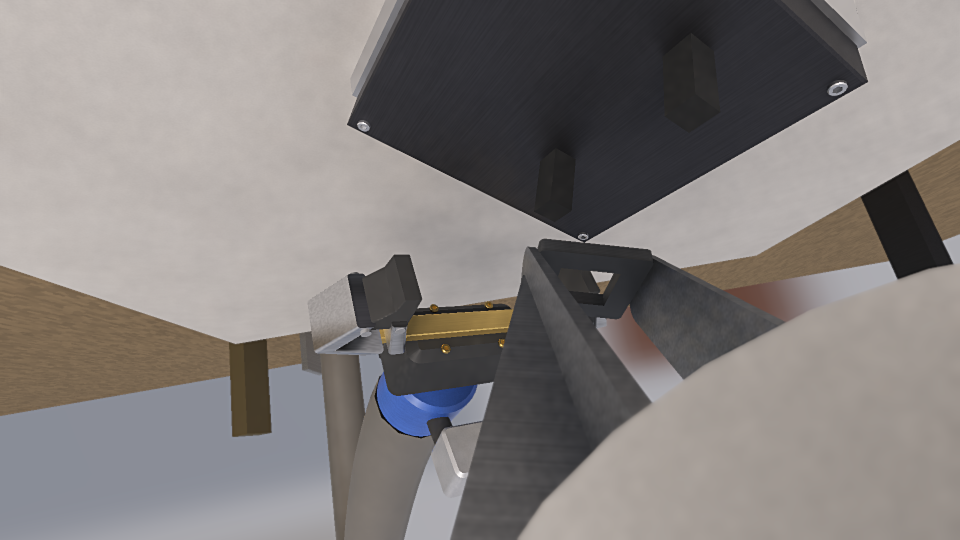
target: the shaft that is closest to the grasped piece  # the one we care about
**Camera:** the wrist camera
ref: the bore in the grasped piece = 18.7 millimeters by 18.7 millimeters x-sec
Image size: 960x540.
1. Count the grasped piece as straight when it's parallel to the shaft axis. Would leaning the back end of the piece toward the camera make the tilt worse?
Yes

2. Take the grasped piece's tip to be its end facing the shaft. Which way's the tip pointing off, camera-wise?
Away from the camera.

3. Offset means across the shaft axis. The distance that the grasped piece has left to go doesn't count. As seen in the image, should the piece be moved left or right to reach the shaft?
Left

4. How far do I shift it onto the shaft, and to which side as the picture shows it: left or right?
12.0 mm to the left

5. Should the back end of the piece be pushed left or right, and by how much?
Left, 5°

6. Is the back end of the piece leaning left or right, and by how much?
Right, 5°

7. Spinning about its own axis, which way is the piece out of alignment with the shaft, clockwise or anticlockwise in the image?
It's out anticlockwise.
